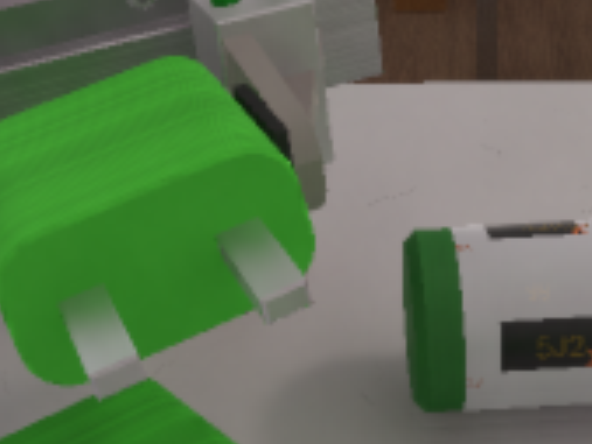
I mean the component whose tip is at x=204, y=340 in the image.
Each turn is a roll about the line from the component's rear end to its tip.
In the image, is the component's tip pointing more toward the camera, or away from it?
Toward

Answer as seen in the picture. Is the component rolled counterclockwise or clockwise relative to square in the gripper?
Counterclockwise

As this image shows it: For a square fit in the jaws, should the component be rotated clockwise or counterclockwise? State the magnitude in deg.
8.2° clockwise
